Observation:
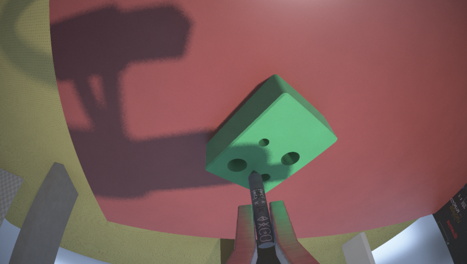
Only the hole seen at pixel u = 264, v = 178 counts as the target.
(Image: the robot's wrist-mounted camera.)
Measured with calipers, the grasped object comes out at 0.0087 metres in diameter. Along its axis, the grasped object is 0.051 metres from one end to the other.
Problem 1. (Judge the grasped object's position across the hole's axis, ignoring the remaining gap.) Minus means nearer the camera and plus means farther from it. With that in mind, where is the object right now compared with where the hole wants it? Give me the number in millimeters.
-12.0 mm

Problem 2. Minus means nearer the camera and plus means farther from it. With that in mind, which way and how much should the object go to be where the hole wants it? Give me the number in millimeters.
+12.0 mm

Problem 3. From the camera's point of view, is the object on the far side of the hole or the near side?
The near side

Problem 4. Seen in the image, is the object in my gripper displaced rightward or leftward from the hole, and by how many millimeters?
Leftward, 6.2 mm

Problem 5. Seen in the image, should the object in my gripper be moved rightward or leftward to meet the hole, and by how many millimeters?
Rightward, 6.2 mm
